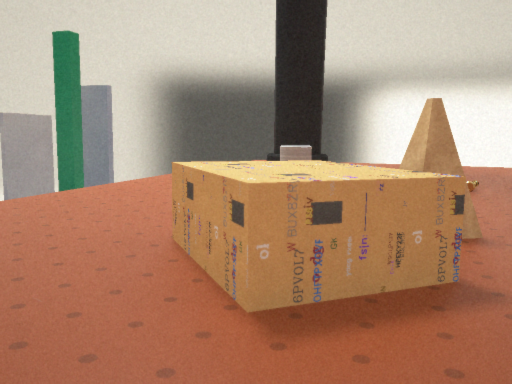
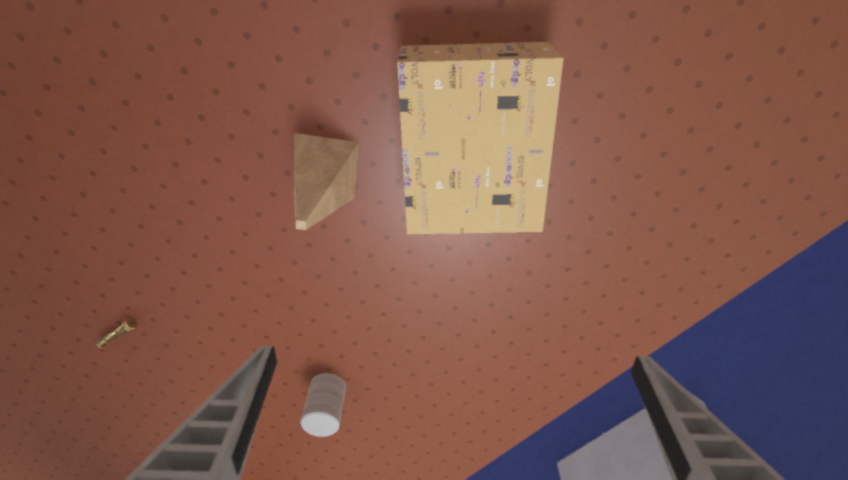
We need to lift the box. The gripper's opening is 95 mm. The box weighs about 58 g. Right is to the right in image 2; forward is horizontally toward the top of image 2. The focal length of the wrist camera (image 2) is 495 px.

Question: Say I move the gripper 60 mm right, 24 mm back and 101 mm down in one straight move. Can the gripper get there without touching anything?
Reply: Yes

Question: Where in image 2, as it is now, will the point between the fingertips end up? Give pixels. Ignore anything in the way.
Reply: (575, 234)

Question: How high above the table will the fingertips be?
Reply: 70 mm
